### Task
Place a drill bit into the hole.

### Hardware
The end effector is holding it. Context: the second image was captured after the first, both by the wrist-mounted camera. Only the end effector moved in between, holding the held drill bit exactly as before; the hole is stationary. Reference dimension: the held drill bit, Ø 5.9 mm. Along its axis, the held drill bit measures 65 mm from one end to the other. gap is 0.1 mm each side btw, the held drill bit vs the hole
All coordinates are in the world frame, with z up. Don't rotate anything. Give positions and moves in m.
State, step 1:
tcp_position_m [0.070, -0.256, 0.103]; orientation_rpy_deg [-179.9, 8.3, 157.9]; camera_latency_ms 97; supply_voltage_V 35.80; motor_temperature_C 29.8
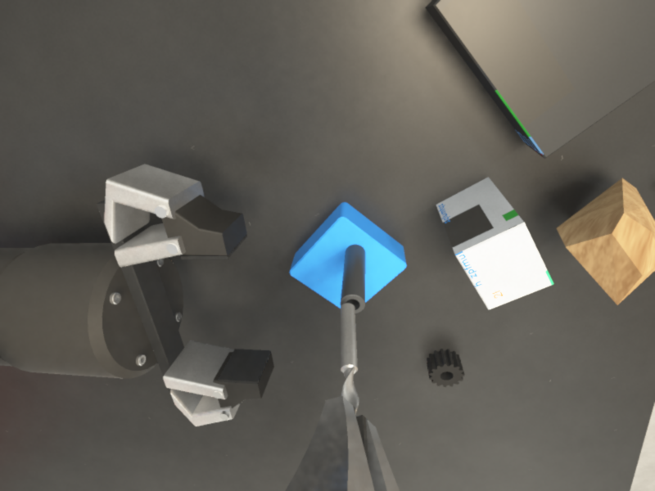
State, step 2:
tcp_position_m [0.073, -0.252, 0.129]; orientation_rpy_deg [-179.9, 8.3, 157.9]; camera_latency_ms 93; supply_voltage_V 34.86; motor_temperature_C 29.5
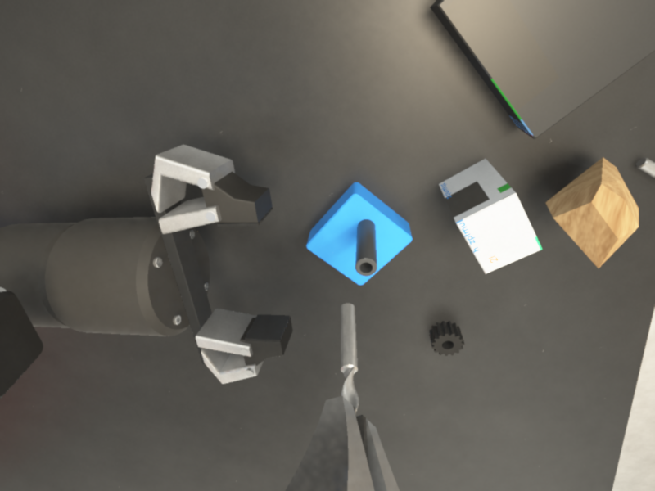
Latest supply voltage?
34.86 V
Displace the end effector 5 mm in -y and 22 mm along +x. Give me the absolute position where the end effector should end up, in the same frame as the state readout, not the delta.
[0.095, -0.257, 0.129]
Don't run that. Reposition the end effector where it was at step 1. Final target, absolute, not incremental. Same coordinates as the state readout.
[0.070, -0.256, 0.103]
